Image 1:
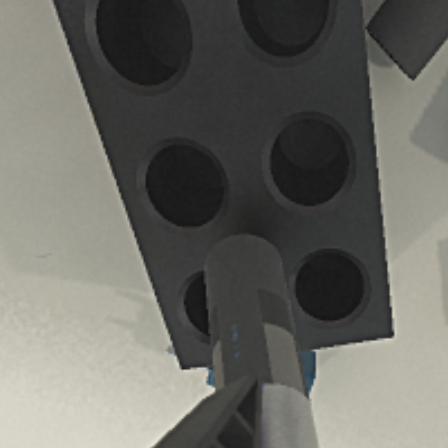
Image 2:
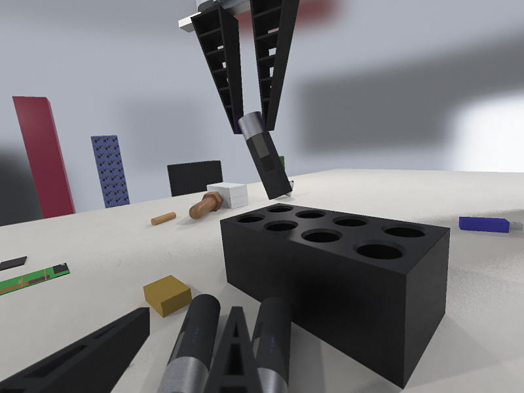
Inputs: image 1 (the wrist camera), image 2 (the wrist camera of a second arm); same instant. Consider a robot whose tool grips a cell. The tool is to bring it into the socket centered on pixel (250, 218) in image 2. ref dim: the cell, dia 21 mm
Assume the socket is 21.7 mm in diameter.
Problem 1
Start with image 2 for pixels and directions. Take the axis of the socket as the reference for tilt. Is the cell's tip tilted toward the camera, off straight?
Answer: Yes.
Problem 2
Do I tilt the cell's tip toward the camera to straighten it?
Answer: No.
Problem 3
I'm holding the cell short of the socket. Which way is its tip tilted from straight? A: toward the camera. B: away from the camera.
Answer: A
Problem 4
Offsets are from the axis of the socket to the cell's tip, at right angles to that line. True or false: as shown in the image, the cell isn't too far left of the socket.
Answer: True
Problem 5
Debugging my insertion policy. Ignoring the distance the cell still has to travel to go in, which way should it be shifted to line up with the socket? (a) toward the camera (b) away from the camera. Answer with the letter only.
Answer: a
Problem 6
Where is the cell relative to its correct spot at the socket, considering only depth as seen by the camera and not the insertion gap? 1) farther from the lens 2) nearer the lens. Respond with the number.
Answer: 1
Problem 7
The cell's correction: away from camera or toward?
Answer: Toward the camera.
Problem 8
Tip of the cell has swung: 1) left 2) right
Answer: 2
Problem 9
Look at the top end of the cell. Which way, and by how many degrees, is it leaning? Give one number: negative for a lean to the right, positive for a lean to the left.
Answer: +17°
